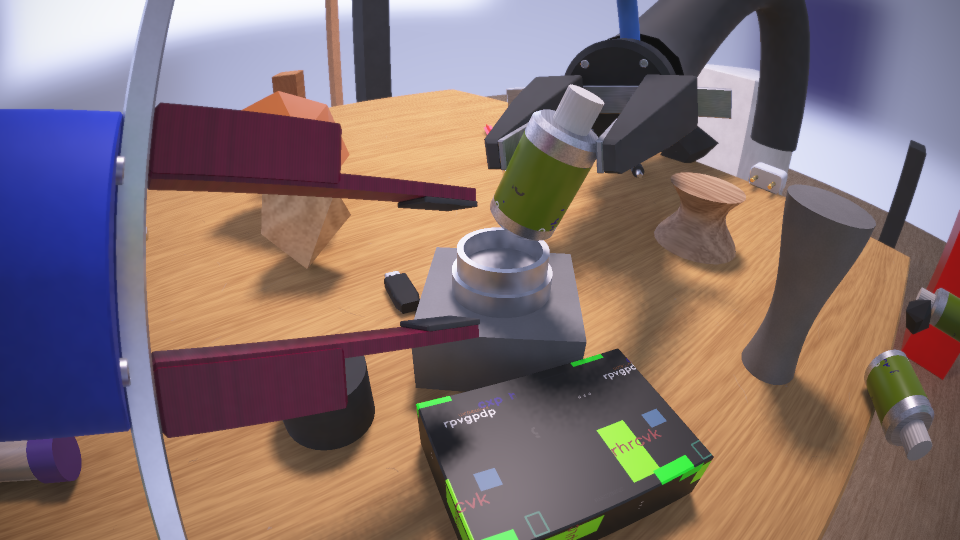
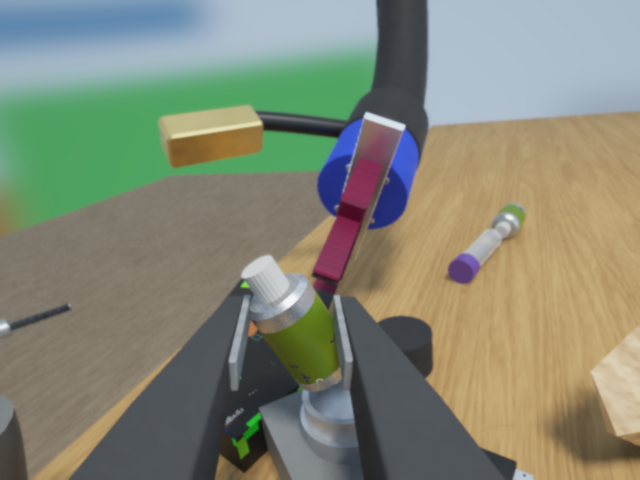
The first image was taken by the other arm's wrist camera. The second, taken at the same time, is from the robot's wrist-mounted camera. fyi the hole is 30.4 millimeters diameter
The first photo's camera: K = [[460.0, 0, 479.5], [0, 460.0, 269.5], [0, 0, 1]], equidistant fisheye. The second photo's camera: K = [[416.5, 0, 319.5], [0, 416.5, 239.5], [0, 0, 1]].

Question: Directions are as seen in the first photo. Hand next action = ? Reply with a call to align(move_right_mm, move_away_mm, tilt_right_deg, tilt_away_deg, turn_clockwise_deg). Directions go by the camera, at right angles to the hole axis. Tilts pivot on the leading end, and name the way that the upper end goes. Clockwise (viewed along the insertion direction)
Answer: align(-5.5, 1.8, -21, 6, 0)

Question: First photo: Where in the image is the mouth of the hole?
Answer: (503, 248)

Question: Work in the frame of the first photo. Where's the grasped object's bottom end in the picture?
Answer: (519, 221)

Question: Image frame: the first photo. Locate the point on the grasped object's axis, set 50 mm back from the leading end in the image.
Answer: (583, 101)

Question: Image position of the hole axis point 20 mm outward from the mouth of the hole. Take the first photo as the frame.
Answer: (505, 199)

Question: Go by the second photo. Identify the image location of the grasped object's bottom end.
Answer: (327, 368)

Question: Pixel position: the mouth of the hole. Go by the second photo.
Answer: (344, 390)

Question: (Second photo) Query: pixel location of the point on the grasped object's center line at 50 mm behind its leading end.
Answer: (260, 272)

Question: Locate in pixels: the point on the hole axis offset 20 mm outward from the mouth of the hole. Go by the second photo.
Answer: (339, 350)

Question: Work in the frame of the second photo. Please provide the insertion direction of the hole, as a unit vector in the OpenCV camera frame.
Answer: [0.12, 0.92, 0.36]

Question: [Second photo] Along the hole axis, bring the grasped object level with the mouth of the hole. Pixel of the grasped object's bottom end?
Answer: (330, 393)

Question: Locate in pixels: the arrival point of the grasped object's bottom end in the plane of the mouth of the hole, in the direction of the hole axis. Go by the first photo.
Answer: (517, 251)
